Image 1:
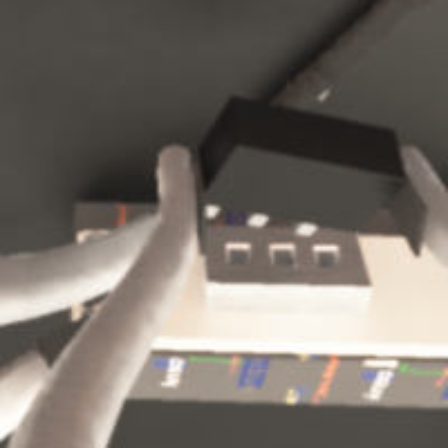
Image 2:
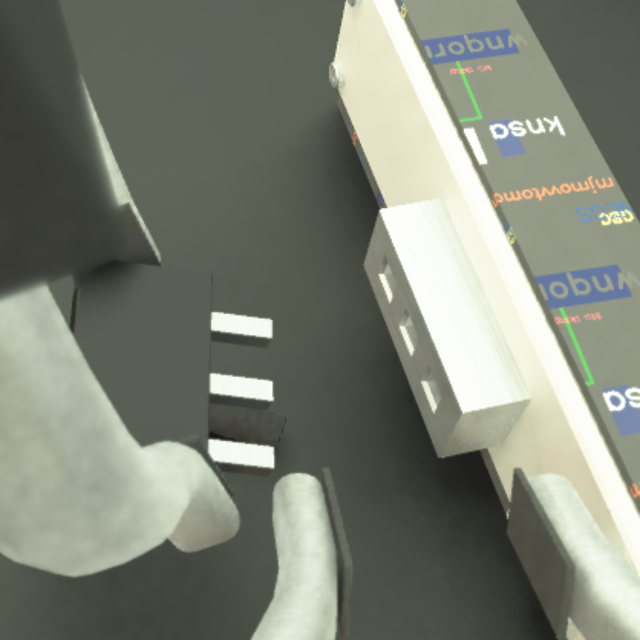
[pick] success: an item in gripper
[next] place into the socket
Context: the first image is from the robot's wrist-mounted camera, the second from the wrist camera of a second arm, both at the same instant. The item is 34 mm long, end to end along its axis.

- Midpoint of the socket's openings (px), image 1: x=283, y=255
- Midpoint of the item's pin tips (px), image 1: x=253, y=218
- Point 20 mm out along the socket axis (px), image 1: x=293, y=206
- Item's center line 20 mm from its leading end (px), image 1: x=290, y=173
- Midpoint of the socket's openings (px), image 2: x=408, y=332
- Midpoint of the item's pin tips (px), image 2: x=270, y=395
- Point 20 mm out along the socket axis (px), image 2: x=304, y=353
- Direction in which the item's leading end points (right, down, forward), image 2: [0.99, 0.13, 0.10]
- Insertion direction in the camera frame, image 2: [0.98, -0.19, 0.10]
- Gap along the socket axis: 31.8 mm
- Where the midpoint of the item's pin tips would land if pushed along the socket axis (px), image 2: x=451, y=358
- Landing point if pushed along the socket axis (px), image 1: x=239, y=299
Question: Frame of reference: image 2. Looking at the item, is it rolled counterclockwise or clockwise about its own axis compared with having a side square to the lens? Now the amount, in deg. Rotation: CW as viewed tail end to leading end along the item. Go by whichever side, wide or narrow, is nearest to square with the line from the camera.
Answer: 29 degrees counterclockwise
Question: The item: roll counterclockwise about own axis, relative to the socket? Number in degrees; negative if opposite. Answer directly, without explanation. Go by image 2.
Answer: 0
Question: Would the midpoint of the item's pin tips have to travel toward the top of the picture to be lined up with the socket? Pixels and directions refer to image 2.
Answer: Yes
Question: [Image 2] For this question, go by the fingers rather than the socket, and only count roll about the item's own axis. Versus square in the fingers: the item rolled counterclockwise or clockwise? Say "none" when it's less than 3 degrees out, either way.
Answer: none
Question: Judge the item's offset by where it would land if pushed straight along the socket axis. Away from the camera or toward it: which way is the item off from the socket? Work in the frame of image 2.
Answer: toward
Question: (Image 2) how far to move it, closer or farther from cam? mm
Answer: farther, 18.6 mm
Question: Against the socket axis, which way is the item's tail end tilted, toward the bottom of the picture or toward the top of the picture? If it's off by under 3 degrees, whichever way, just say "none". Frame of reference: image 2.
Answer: Up
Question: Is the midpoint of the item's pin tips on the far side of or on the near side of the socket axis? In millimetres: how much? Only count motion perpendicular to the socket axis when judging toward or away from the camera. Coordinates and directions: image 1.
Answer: 17.4 mm to the near side
